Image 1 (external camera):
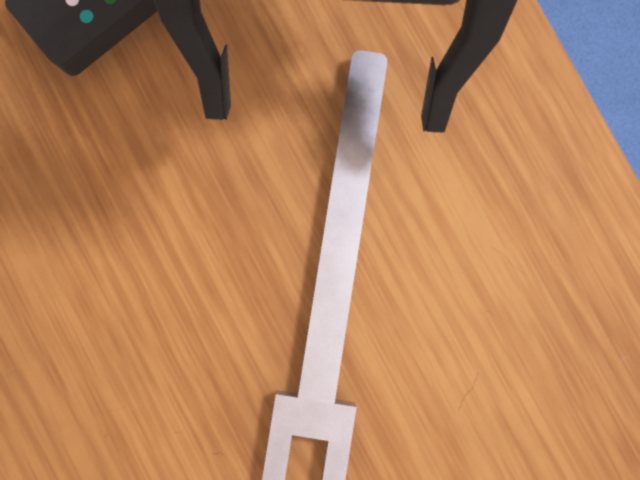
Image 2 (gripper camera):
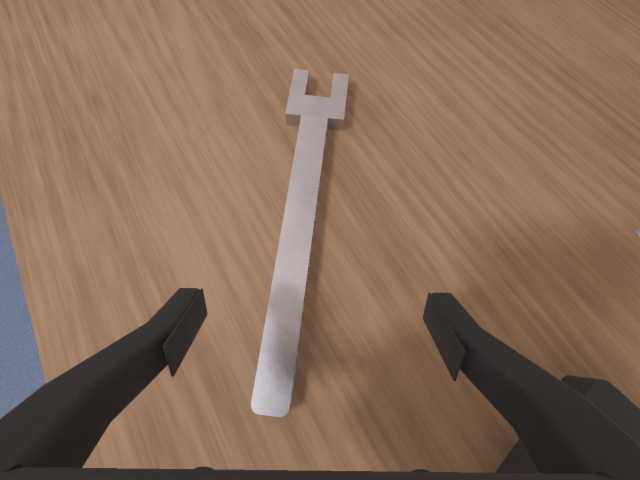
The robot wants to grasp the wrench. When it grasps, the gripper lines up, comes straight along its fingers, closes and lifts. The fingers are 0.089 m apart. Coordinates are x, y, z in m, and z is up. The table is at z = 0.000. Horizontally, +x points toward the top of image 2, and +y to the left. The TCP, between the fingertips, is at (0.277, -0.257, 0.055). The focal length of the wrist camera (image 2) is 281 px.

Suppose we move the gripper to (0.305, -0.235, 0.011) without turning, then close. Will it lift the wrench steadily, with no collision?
No.
